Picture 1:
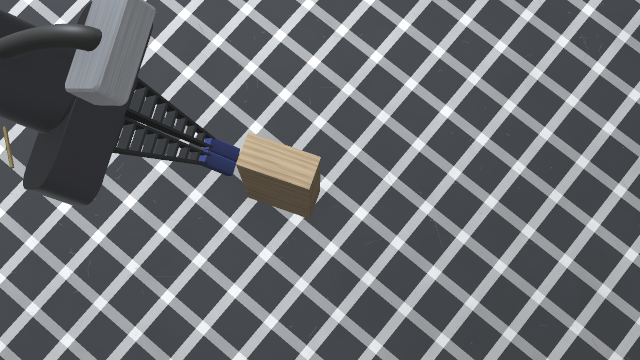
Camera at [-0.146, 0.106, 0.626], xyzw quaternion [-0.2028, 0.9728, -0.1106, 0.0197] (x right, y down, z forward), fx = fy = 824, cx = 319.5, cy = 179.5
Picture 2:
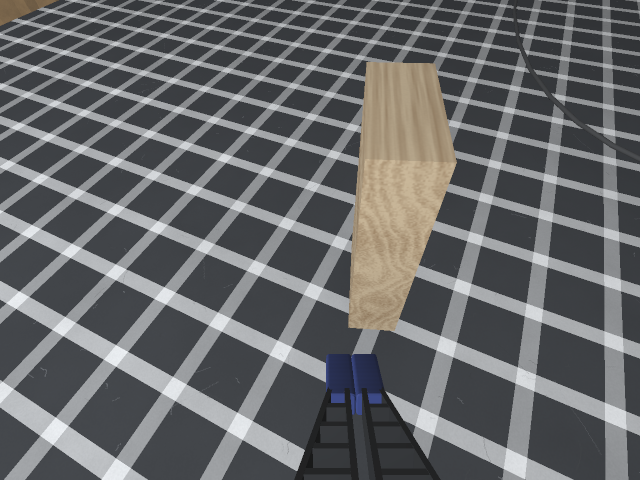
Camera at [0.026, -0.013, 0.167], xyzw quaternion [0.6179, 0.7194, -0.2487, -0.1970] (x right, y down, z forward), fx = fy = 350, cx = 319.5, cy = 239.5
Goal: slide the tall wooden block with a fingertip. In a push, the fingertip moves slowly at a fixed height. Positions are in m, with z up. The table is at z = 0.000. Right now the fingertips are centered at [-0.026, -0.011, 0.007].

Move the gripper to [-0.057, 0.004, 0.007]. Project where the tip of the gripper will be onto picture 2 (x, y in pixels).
[387, 304]

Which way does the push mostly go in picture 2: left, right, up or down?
up

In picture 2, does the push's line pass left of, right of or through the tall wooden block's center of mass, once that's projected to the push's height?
Right of it

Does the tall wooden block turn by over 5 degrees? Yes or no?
Yes
